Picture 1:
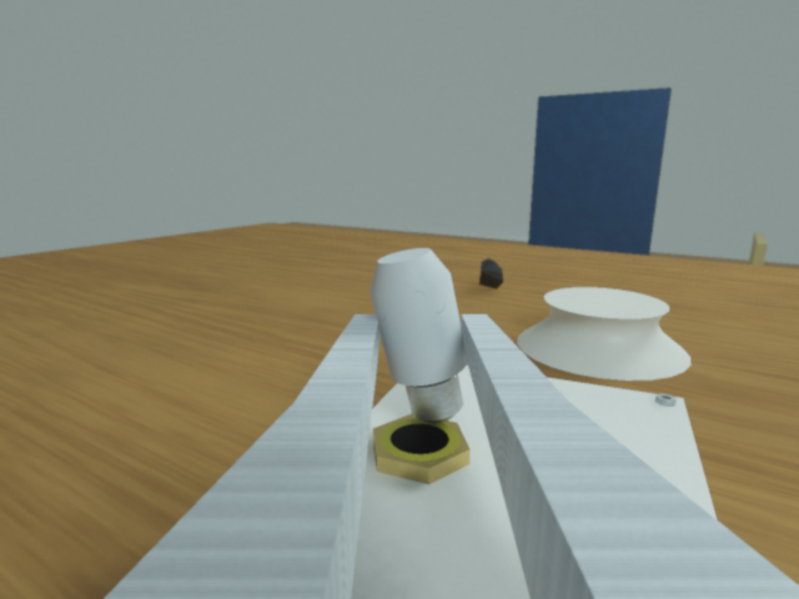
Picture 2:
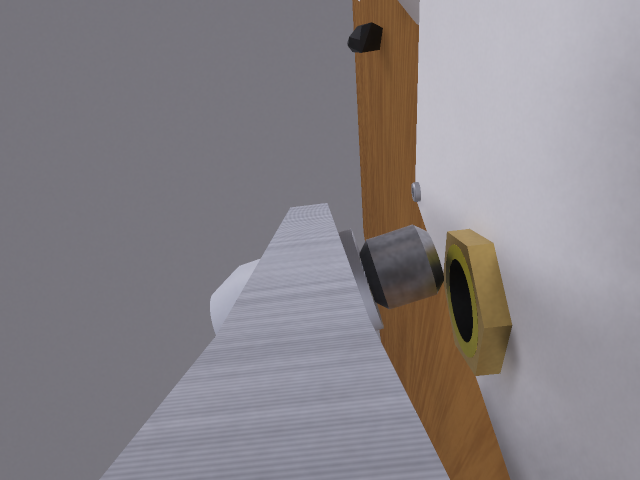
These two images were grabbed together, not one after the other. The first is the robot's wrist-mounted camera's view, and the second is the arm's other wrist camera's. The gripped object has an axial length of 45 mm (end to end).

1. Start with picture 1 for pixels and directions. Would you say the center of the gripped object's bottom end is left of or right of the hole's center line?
right

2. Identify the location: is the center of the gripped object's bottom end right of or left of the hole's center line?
right

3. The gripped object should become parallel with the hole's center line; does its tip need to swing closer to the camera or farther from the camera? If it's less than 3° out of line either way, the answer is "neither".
neither

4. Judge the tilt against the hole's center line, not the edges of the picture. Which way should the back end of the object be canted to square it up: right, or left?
It should be canted right.

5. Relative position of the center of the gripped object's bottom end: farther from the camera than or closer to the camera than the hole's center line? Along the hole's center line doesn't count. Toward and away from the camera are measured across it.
farther
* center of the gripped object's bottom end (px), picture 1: [438, 413]
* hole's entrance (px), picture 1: [419, 438]
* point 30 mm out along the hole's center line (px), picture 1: [420, 328]
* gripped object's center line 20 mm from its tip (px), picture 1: [424, 346]
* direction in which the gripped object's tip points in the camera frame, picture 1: [0.21, 0.94, 0.27]
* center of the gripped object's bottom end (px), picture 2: [434, 255]
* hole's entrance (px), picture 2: [460, 300]
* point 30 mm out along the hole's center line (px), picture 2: [298, 318]
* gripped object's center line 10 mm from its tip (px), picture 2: [386, 271]
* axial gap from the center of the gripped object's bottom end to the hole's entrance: 2.4 mm
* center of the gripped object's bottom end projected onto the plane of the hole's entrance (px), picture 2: [446, 254]
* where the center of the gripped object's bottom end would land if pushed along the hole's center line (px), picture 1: [438, 421]

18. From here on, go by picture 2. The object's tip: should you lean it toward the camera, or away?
away

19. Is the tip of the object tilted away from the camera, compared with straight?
No
